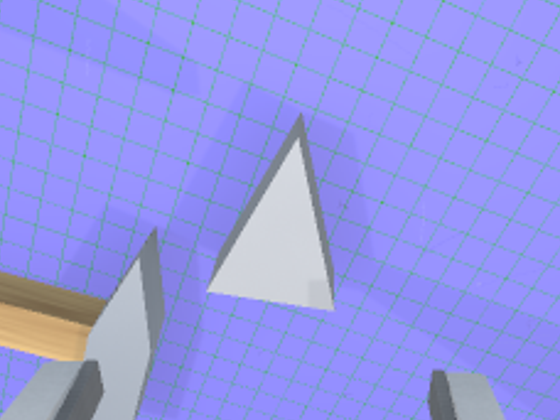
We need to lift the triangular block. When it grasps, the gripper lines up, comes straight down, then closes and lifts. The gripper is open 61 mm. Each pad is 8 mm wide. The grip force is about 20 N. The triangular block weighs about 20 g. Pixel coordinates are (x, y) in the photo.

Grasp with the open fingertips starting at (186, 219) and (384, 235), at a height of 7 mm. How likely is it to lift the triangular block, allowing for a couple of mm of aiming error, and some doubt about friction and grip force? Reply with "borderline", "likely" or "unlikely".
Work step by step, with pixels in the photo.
Way in: clear.
The fingers overlap it by 15 mm from their tips.
Width at the pads: 28 mm
Once gripped, the pads press on it about 20° from head-on.
Weight: about 20 g
Center of mass: (281, 233), 0 mm horizontally from the middle of where it's gripped
The pads can hold that.
Answer: likely
